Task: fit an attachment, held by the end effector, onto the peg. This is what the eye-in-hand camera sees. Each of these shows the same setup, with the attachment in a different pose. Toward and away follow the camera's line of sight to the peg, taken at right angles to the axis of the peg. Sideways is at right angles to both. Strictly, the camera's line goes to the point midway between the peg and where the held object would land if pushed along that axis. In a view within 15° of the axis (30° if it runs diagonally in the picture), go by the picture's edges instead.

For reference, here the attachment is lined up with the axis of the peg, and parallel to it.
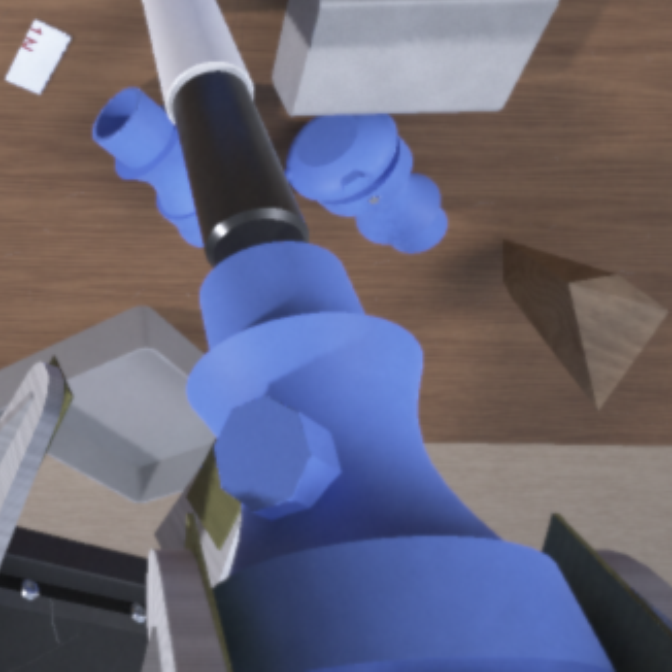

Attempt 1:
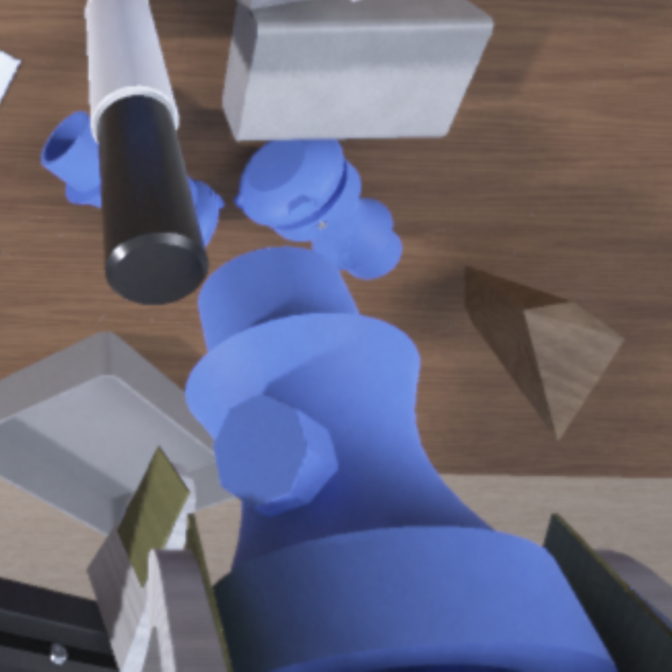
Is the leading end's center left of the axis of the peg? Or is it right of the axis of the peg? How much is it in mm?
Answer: Right, 20.8 mm
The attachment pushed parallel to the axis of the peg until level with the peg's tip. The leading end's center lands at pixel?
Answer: (261, 273)

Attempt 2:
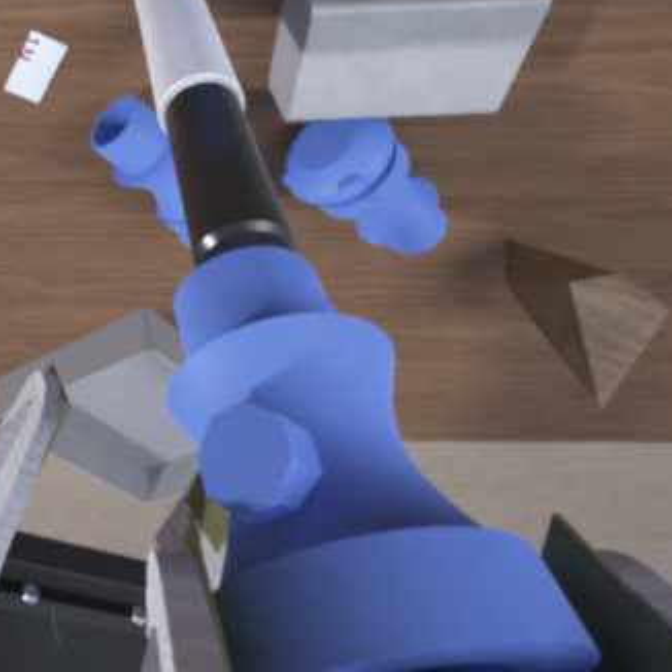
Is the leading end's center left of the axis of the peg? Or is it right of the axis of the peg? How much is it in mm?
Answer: Left, 2.3 mm
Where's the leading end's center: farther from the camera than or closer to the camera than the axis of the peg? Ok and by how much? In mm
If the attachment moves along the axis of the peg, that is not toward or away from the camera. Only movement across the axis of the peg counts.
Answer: Closer, 3.2 mm
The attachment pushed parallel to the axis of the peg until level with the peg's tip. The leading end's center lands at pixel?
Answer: (232, 254)

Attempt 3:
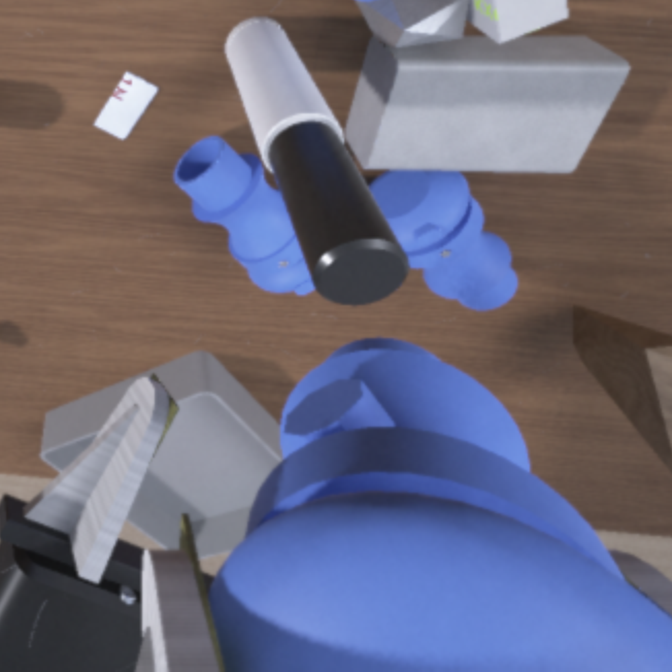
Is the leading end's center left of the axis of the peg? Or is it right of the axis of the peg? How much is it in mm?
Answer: Left, 5.5 mm
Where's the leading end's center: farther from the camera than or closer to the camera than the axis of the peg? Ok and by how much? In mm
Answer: Farther, 8.4 mm
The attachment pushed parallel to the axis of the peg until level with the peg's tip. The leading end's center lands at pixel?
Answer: (348, 307)

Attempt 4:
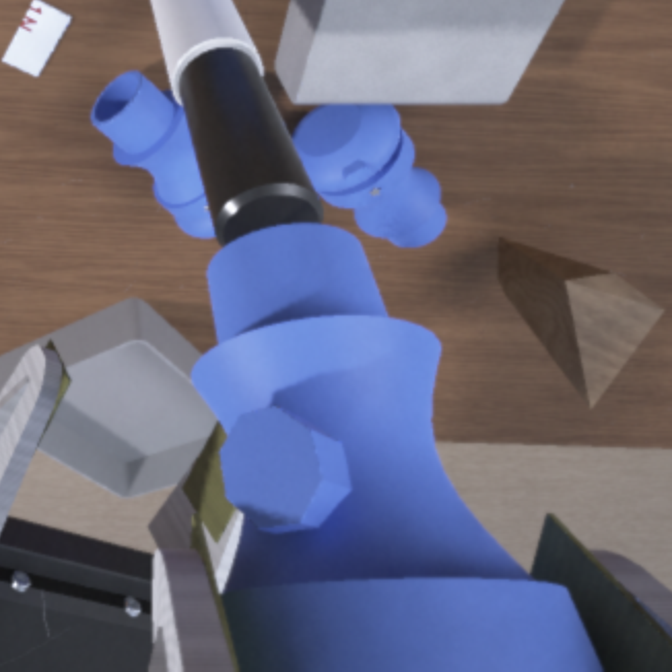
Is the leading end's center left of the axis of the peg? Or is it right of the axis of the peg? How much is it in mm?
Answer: Left, 0.1 mm
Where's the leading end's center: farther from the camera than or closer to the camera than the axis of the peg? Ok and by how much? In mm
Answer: Closer, 0.9 mm
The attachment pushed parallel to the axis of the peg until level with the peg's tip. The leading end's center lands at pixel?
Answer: (268, 226)

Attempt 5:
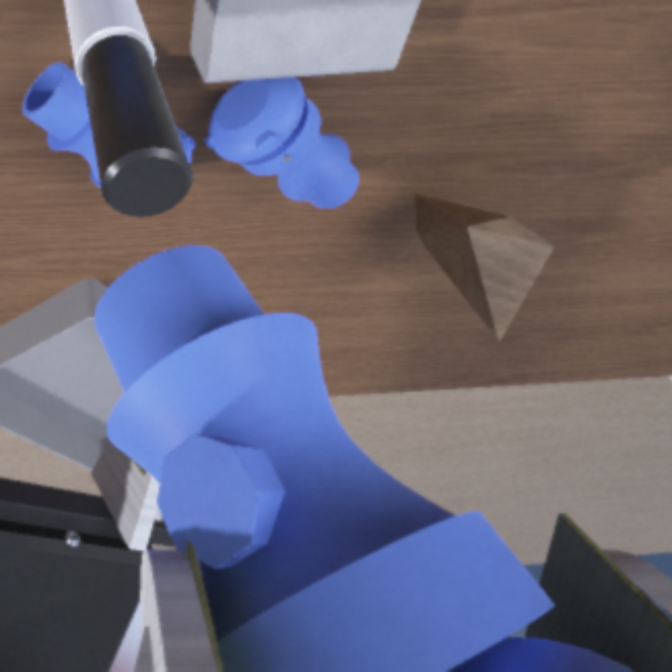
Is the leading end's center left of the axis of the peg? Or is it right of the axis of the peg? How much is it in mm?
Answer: Left, 2.8 mm
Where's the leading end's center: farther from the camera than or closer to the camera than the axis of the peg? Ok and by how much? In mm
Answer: Closer, 1.9 mm
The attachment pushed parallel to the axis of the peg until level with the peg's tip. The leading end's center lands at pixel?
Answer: (135, 185)

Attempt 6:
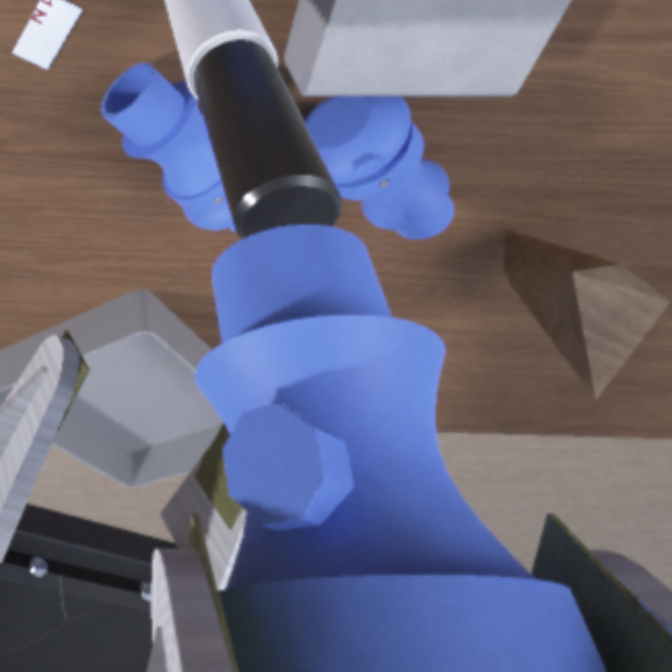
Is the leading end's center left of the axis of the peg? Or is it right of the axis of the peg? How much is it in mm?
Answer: Left, 3.5 mm
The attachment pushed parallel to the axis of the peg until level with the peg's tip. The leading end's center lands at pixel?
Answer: (270, 220)

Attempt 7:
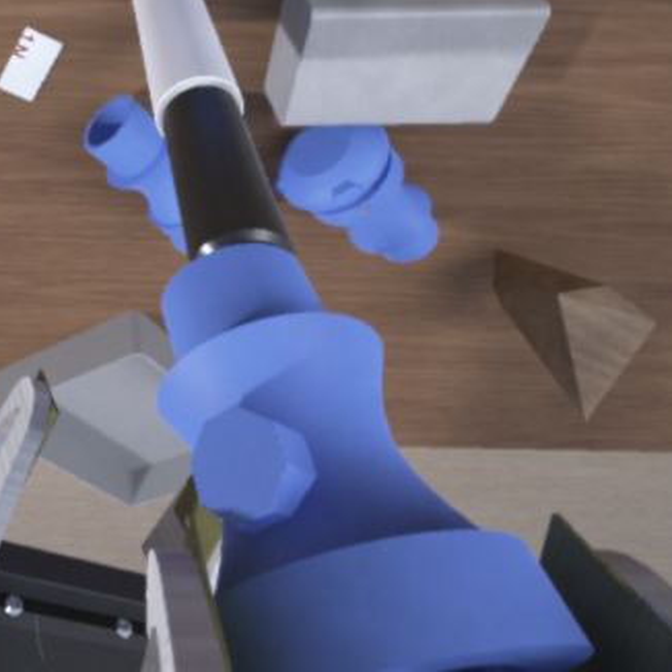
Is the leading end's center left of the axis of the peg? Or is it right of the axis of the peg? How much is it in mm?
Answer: Left, 3.7 mm
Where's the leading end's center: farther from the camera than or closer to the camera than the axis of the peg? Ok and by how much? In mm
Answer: Closer, 3.9 mm
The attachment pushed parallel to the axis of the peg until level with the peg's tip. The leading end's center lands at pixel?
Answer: (223, 263)
